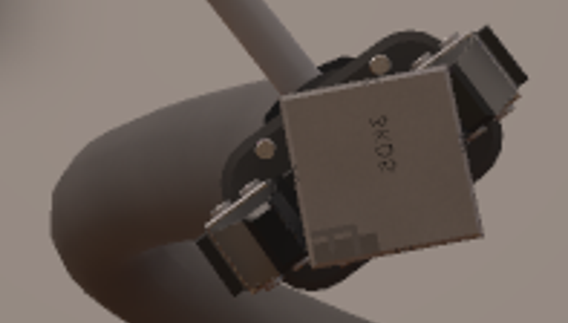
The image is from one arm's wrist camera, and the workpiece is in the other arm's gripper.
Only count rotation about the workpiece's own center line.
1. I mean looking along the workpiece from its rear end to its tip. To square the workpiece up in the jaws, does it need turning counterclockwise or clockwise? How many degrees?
Clockwise, 25°
